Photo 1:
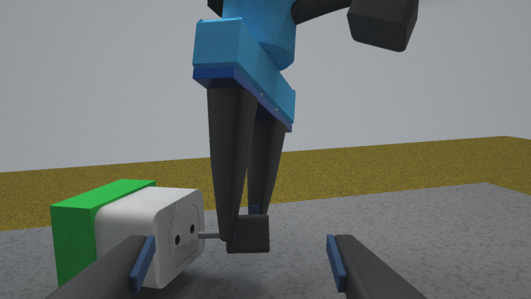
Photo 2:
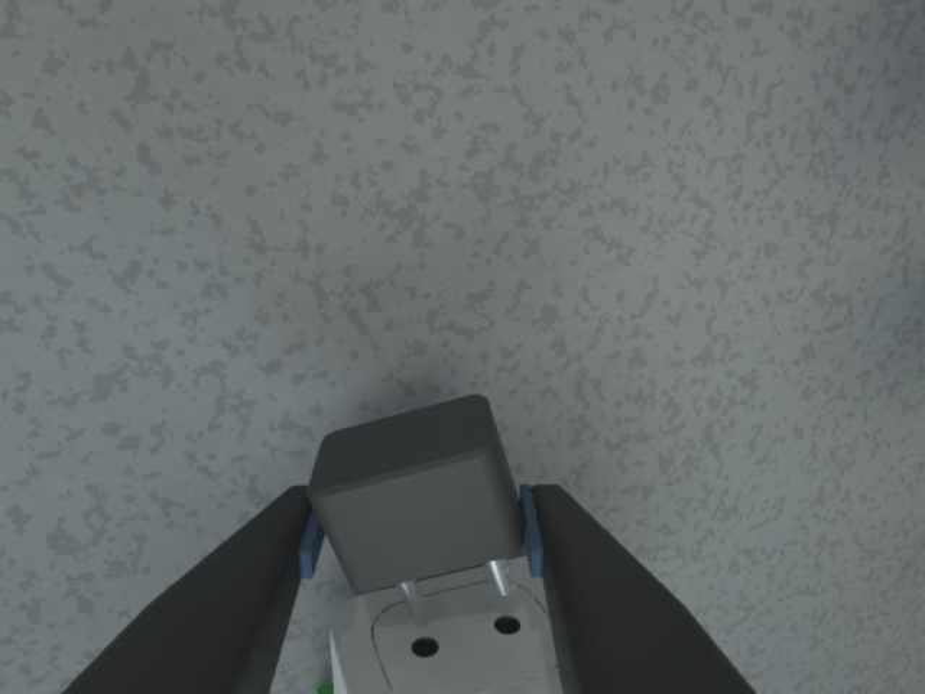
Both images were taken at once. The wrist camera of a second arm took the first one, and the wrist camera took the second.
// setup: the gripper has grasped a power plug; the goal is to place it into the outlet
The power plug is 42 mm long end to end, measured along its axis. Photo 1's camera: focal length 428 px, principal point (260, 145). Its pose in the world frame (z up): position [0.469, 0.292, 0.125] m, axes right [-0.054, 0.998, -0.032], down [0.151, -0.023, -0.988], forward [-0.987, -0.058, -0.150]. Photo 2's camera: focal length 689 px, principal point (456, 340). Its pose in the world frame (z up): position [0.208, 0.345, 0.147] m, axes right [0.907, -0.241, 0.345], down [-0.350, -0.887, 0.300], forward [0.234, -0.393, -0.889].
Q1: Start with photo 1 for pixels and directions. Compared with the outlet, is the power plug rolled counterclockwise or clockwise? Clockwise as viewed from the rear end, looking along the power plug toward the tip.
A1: clockwise
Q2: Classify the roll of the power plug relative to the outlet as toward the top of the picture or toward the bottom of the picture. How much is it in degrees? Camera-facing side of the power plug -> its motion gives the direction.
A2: up, 20 degrees
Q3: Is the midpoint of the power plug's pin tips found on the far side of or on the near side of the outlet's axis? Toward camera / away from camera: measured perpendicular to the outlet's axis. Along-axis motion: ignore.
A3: far side
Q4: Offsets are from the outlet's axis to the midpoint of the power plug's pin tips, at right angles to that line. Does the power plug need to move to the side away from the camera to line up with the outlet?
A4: No
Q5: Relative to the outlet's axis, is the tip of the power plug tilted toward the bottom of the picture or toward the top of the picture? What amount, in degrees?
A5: down, 6 degrees
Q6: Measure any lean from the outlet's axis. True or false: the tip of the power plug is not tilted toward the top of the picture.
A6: True
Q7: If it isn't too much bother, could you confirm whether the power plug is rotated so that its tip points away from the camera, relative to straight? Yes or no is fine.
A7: No
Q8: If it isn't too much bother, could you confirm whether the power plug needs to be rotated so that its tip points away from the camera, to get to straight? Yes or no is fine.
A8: Yes
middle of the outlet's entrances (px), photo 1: (185, 234)
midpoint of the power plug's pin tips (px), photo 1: (200, 234)
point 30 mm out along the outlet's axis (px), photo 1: (230, 238)
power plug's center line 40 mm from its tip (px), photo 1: (266, 233)
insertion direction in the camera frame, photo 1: [-0.95, -0.02, 0.31]
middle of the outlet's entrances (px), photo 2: (467, 635)
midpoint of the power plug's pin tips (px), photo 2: (461, 599)
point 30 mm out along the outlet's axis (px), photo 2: (467, 515)
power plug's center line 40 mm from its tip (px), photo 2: (402, 446)
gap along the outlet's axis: 9.7 mm
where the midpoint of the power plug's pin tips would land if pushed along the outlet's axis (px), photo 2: (461, 637)
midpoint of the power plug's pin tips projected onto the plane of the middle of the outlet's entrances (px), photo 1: (186, 233)
